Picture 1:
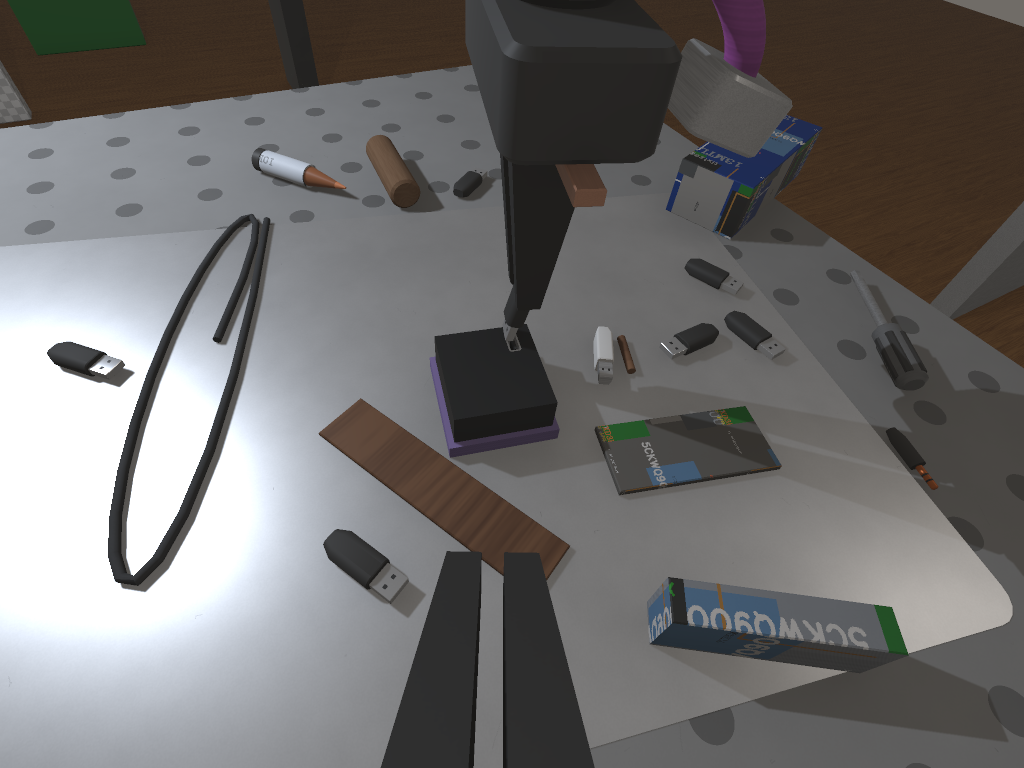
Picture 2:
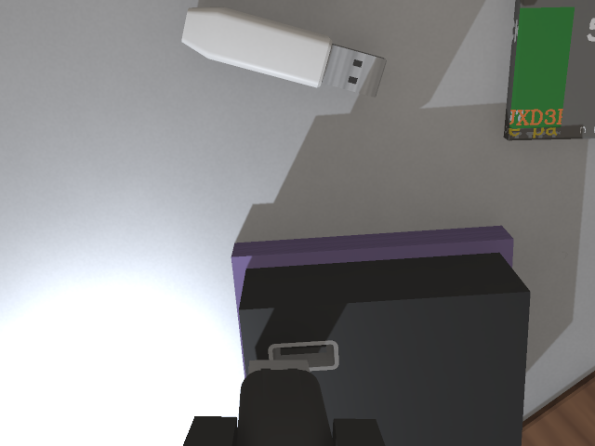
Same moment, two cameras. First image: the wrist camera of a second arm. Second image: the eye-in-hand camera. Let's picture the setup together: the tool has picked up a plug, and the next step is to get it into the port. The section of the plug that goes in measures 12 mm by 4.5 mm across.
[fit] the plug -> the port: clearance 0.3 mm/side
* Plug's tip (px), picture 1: (507, 333)
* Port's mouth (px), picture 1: (512, 341)
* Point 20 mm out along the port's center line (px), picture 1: (515, 315)
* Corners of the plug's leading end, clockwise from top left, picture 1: (502, 325), (509, 325), (512, 341), (505, 340)
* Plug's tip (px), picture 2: (278, 370)
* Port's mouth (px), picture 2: (303, 356)
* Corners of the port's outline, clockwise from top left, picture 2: (272, 347), (333, 344), (334, 365), (274, 369)
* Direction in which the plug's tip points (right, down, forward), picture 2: [-0.06, -0.14, 0.99]
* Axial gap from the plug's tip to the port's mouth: 0.0018 m
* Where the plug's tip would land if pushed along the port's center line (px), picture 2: (278, 365)
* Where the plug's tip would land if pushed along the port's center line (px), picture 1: (507, 335)

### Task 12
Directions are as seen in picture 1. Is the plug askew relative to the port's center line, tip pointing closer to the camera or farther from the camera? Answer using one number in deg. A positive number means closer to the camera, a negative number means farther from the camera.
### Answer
-0.3

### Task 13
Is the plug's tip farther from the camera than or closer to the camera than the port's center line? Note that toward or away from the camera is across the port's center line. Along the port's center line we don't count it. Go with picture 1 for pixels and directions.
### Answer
Farther

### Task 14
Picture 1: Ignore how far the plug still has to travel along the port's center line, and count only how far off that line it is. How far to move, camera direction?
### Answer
4.5 mm toward the camera.

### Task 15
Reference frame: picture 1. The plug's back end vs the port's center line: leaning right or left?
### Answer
Right

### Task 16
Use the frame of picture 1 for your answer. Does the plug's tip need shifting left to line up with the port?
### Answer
No

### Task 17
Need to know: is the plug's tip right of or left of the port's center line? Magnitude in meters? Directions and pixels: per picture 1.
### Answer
Left, 0.0033 m

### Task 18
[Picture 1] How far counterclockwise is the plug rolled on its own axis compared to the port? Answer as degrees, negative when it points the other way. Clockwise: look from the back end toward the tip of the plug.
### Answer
-5.3

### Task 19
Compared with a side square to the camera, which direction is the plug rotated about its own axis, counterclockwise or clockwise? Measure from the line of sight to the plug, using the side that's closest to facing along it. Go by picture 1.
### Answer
Counterclockwise

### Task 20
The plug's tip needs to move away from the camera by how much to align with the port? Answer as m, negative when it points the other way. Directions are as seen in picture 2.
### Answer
-0.0021
